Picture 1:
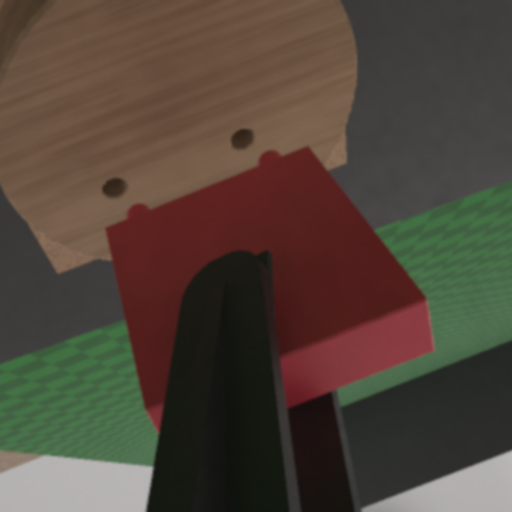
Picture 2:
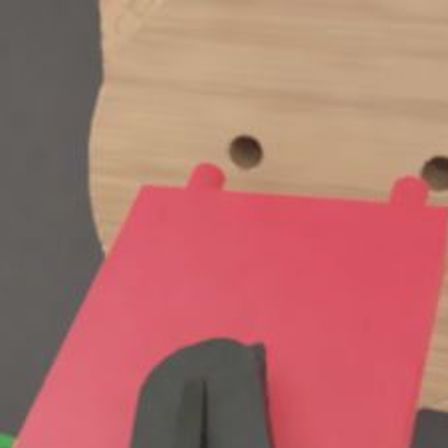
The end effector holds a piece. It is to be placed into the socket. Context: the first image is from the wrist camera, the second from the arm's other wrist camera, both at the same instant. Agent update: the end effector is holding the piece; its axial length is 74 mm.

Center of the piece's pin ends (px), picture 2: [307, 181]
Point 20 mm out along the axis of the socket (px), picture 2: [313, 207]
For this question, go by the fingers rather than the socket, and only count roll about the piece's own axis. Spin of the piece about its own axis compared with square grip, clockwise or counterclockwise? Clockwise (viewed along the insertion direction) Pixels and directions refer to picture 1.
Clockwise
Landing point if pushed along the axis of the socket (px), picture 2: [320, 160]
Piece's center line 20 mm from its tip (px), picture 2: [279, 260]
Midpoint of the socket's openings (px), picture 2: [339, 164]
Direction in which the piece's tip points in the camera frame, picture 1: [-0.22, -0.61, 0.76]
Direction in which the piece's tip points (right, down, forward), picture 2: [0.29, -0.79, 0.55]
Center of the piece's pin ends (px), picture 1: [203, 187]
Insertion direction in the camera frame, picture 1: [-0.31, -0.78, 0.54]
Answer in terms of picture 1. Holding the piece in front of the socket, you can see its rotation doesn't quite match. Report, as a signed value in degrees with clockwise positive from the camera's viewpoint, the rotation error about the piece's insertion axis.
-2 degrees
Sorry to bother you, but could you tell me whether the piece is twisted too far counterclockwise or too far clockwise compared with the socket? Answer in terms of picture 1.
Counterclockwise
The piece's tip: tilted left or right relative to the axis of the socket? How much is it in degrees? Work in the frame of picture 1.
0°
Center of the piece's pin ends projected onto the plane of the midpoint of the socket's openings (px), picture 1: [191, 160]
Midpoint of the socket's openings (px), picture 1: [178, 164]
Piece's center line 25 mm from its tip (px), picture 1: [227, 237]
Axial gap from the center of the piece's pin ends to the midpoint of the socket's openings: 10.3 mm
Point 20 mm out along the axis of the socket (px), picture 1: [202, 218]
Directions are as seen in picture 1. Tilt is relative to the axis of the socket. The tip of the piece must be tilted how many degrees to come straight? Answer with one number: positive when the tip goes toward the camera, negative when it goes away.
+17°
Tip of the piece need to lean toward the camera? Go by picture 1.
Yes
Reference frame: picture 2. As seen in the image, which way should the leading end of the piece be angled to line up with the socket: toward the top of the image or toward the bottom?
bottom
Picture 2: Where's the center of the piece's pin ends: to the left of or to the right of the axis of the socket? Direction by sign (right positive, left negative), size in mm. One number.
-3.4
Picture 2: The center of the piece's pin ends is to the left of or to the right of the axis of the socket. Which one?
Left
